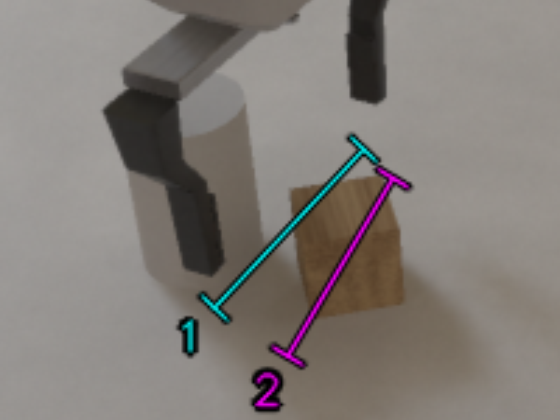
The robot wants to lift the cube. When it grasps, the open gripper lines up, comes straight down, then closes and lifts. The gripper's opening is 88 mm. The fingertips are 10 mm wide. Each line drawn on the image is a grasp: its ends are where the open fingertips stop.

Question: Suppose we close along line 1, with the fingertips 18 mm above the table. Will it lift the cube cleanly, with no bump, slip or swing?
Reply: No.
